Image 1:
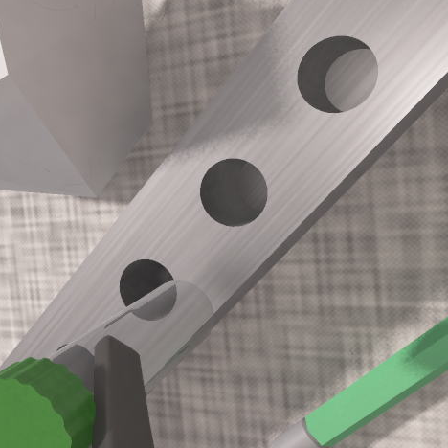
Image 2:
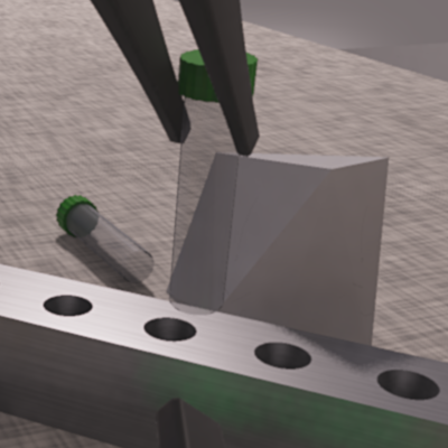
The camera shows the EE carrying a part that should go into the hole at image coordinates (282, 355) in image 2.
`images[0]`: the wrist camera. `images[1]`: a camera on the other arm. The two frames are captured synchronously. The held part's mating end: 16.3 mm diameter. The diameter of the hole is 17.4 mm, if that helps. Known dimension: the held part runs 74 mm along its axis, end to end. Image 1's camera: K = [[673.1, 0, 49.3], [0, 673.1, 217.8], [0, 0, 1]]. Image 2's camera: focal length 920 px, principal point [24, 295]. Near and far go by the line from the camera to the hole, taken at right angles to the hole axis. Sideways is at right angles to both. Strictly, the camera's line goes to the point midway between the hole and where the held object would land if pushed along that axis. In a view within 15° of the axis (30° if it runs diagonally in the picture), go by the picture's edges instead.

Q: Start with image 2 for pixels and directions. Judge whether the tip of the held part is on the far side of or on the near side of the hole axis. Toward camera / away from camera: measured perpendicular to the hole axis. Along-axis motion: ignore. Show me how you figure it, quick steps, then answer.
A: Image 2: tip at [195, 303], hole at [282, 355]
Image 1: tip at [182, 312], hole at [232, 192]
Let g be the gap along the axis, d the offset away from image 2's camera, and s the offset to the right in image 2
s ≈ -27.5 mm
In image 2 it looks 11.3 mm out along the axis: 0.88 g + 0.47 d + 0.02 s = 11.3
In image 1 it looks 24.6 mm across the axis (down is positive): -0.71 d - 0.7 s = 24.6
Solving: g = 17.5 mm, d = -7.5 mm
So: near side
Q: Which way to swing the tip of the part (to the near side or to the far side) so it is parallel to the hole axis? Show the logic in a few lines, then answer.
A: If it were straight, the part would be seen about 65° from end-on
It's seen about 62° from end-on
Its back end leans 65 - 62 = 3° to the near side, so its tip points to the far side
So: near side
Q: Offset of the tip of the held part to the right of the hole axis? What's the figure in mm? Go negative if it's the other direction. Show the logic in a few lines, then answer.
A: Tip at [195, 303], hole at [282, 355]
Gap along the axis ≈ 17.5 mm
Pushed straight in, it lands at [190, 354]
Its miss has a component of 91.4 px left
Scale that way ≈ 3.33 px/mm
Offset = 91.4 / 3.33 = 27.4 mm
So: -27.4
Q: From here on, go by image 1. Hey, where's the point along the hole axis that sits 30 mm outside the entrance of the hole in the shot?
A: [189, 204]
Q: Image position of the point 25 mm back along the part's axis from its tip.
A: [142, 343]
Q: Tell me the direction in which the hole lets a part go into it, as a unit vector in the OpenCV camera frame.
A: [0.54, -0.12, 0.83]
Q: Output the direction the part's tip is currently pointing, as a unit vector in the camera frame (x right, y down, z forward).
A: [0.51, -0.15, 0.85]
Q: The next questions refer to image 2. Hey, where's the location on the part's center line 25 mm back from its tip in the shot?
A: [202, 227]
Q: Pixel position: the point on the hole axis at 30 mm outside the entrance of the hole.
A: [296, 266]
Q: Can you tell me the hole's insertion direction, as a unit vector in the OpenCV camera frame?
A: [-0.01, 0.90, 0.43]
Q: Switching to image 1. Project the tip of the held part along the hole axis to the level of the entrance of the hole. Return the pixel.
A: [207, 296]
